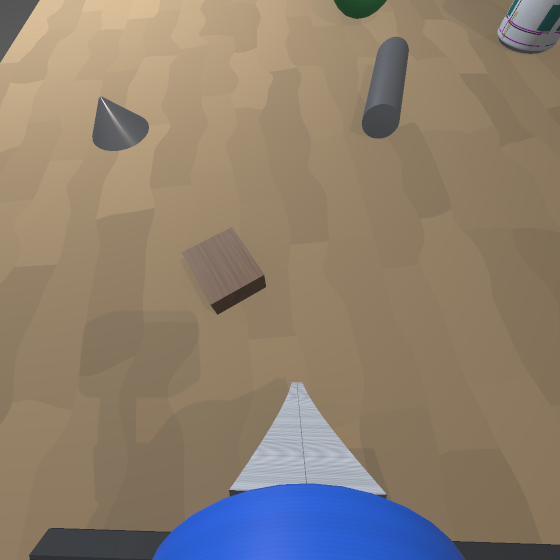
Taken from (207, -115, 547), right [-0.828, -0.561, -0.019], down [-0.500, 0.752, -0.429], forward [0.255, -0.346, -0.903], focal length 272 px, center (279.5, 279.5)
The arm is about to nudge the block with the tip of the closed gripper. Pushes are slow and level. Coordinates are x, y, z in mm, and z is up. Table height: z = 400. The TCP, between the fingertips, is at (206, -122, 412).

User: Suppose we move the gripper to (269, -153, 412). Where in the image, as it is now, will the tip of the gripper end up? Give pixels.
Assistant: (229, 277)

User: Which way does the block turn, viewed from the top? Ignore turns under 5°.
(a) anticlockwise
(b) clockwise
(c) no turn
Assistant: c
